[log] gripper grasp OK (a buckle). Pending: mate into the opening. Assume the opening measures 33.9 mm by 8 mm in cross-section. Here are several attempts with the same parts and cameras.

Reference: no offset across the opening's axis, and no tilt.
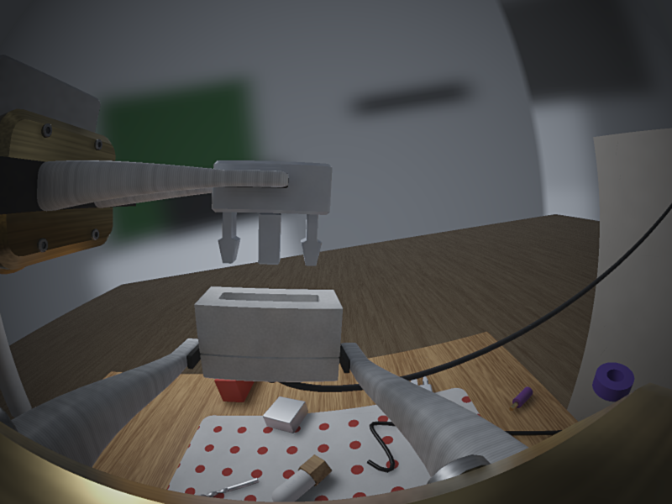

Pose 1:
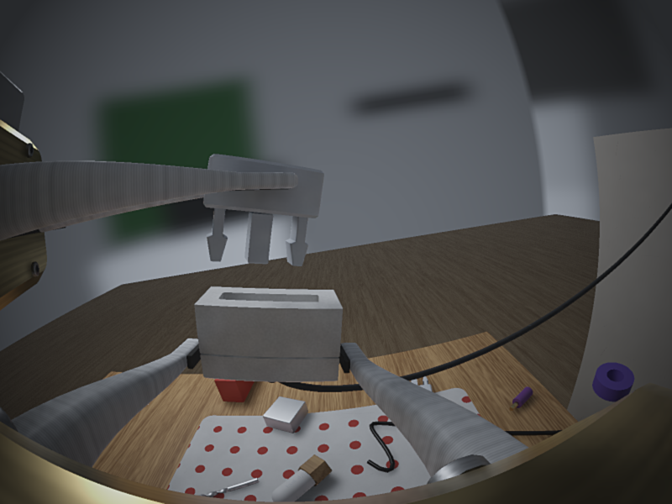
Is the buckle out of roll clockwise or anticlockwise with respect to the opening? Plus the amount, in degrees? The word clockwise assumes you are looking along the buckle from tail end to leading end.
Anticlockwise, 17°
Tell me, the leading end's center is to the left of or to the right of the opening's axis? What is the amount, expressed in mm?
Left, 4.5 mm
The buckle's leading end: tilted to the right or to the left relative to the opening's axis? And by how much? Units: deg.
Left, 5°
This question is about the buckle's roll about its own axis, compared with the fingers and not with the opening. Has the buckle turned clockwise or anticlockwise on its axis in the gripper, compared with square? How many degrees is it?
Clockwise, 11°
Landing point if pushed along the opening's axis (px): (256, 296)

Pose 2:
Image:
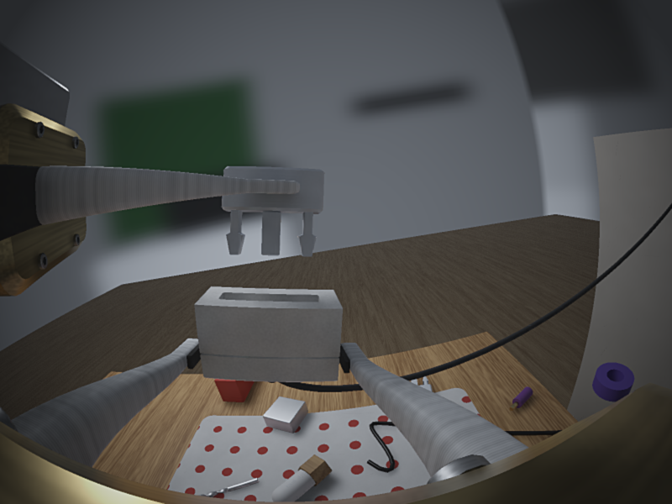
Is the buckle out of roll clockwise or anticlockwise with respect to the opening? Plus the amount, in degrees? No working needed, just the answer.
Anticlockwise, 2°
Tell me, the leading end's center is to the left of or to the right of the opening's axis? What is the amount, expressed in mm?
Right, 0.4 mm
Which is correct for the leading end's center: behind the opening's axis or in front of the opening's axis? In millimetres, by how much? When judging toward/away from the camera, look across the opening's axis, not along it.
Behind, 13.3 mm
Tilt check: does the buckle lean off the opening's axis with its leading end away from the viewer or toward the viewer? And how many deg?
Toward, 6°
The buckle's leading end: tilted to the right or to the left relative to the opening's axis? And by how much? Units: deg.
0°
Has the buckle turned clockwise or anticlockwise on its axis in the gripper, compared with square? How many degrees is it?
Clockwise, 19°
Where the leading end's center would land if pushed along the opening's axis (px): (270, 286)
